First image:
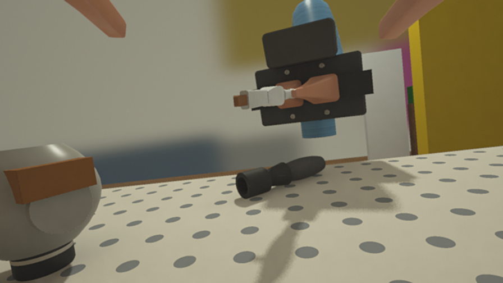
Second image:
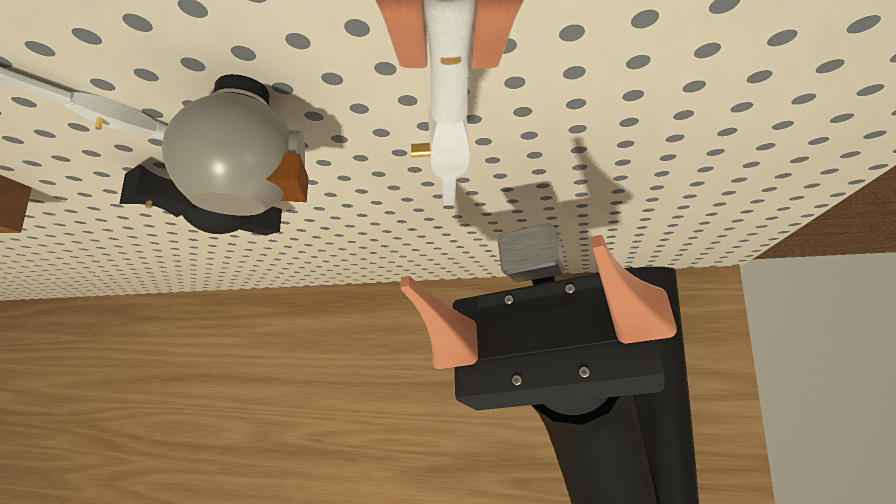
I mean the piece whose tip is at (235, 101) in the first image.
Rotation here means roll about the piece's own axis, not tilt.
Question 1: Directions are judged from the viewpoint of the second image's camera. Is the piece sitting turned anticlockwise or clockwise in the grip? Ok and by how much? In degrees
anticlockwise, 4.2°
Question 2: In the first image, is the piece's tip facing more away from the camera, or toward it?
toward
